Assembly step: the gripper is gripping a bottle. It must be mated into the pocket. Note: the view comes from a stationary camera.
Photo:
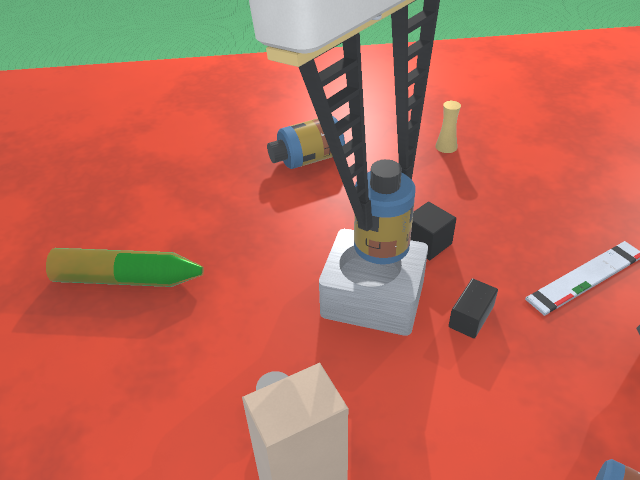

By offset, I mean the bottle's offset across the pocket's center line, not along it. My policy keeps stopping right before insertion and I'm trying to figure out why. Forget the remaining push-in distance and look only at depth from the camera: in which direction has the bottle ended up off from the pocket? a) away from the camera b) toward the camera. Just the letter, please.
a
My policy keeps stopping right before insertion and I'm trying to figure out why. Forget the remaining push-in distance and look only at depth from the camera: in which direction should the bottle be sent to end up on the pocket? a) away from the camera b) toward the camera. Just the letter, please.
b
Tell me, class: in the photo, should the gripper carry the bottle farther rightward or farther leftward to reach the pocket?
It should carry it farther leftward.
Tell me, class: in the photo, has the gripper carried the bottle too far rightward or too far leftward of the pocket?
It has carried it too far rightward.
